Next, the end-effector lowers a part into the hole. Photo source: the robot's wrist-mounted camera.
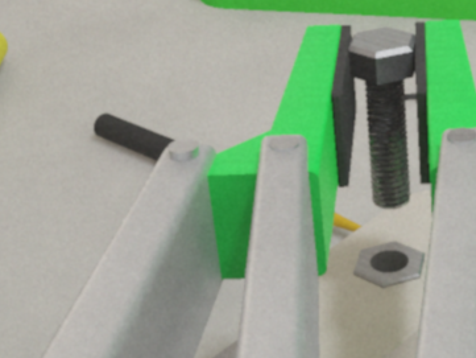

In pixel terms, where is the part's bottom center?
x=391, y=200
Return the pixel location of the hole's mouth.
x=389, y=261
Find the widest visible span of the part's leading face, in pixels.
38
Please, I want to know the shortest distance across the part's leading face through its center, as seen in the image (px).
20
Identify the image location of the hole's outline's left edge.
x=369, y=262
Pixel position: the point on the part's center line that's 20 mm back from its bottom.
x=386, y=111
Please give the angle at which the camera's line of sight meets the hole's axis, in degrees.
56
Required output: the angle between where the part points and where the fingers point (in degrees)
90
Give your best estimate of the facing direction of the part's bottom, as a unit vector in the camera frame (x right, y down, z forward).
[0.05, 0.92, 0.40]
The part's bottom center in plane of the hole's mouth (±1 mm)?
no
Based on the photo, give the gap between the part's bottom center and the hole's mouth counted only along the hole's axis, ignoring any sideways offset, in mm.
21.5
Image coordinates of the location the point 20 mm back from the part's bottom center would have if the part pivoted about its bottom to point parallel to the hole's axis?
x=386, y=111
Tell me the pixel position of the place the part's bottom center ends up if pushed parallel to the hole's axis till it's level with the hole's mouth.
x=396, y=287
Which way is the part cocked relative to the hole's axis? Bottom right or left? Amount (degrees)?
0°
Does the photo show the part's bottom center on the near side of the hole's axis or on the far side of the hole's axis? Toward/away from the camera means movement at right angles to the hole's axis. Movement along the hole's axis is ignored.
near side
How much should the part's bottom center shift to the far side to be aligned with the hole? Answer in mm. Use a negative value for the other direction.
9.9
